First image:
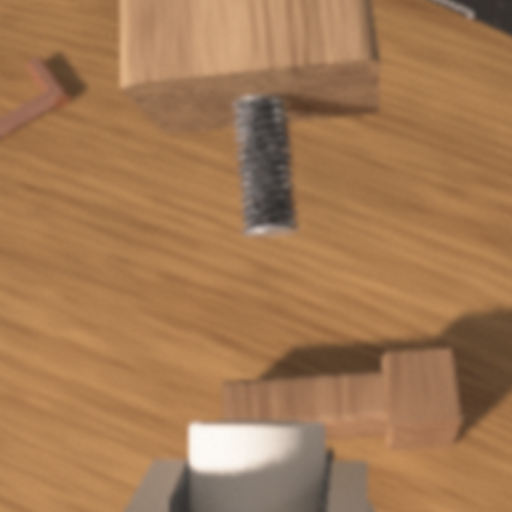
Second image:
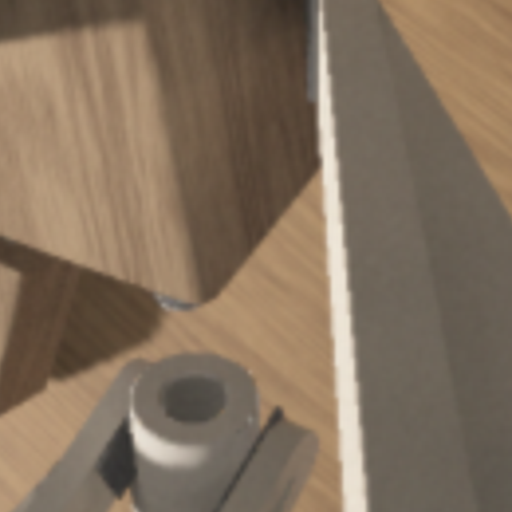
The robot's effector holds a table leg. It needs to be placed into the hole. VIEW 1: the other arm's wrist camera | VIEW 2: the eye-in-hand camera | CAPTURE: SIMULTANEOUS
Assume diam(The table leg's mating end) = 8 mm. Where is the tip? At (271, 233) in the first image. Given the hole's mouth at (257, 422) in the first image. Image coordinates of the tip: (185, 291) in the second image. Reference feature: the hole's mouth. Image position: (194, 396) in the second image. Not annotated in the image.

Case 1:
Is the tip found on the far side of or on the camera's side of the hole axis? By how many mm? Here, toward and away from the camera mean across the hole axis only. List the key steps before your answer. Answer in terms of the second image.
The second image: tip at (185, 291), hole at (194, 396)
The first image: tip at (271, 233), hole at (257, 422)
Let g be the gap along the axis, d the offset away from the second image's camera, and s the offset to the right in the second image
s ≈ -0.2 mm
In the second image it looks 13.8 mm out along the axis: 0.66 g + 0.75 d = 13.8
In the first image it looks 25.6 mm out along the axis: 1.0 g + 0.03 d + 0.02 s = 25.6
Solving: g = 25.7 mm, d = -4.2 mm
Answer: 4.2 mm to the camera's side
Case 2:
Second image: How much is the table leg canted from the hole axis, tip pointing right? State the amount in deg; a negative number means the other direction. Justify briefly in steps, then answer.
Tip at (185, 291)
30 mm back along its center line: (149, 109)
If it were straight, that would be at (174, 108)
The difference has a component of 24.7 px left
At about 8.56 px/mm, that's 24.7 / 8.56 = 2.9 mm
Its rear end leans asin(2.9 / 30) = 6° that way, so its tip points right
Answer: 6
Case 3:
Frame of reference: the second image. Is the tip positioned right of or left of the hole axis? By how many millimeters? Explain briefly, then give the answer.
Tip at (185, 291), hole at (194, 396)
Gap along the axis ≈ 25.8 mm
Pushed straight in, it lands at (194, 418)
Its miss has a component of 1.6 px left
Scale that way ≈ 7.01 px/mm
Offset = 1.6 / 7.01 = 0.2 mm
Answer: 0.2 mm left
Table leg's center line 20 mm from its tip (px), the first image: (260, 91)
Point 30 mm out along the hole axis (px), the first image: (258, 207)
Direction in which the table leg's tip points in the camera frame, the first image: [0.09, 0.99, 0.05]
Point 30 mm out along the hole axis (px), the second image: (184, 246)
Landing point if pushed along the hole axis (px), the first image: (270, 423)
